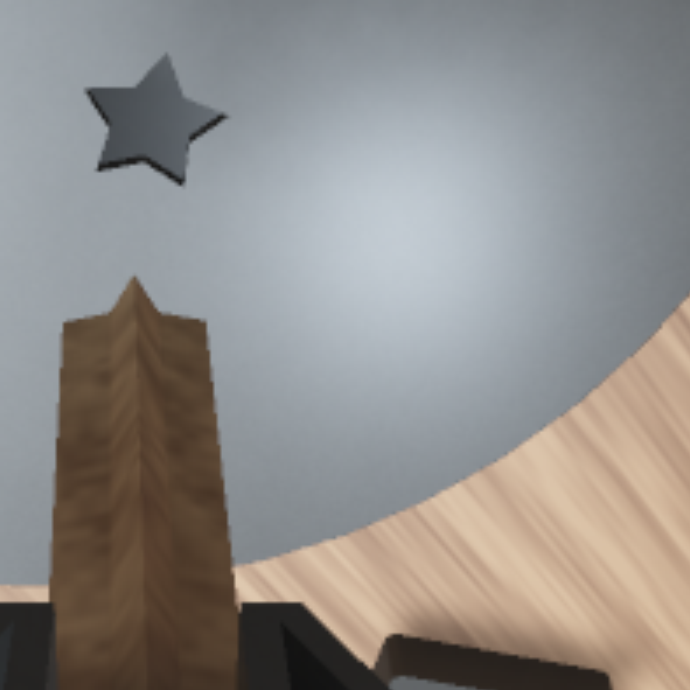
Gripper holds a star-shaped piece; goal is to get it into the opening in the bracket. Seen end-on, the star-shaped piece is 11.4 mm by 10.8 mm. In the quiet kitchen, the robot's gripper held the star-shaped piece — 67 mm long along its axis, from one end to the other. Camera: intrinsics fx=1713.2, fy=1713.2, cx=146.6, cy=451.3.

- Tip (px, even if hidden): (134, 338)
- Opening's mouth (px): (151, 124)
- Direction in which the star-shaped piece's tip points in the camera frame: [-0.02, -0.51, 0.86]
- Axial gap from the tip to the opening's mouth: 23 mm
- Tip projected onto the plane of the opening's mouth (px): (139, 203)
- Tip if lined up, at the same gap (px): (148, 253)

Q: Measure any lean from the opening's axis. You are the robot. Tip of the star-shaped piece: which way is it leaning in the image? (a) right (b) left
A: b

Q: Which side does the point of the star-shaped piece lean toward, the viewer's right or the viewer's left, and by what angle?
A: The viewer's left, 2°

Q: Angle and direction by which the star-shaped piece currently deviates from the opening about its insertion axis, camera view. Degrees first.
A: 11° counterclockwise

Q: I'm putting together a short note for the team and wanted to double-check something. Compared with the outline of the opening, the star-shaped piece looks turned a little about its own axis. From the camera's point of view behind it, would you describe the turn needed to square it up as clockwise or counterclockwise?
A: Clockwise

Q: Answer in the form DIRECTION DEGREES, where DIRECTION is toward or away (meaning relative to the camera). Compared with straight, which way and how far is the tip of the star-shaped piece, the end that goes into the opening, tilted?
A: away 5

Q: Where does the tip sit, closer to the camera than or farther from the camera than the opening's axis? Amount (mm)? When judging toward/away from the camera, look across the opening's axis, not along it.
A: 8 mm farther

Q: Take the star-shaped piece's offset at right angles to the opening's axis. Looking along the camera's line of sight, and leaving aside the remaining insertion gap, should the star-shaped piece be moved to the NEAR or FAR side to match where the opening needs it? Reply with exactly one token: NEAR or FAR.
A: NEAR
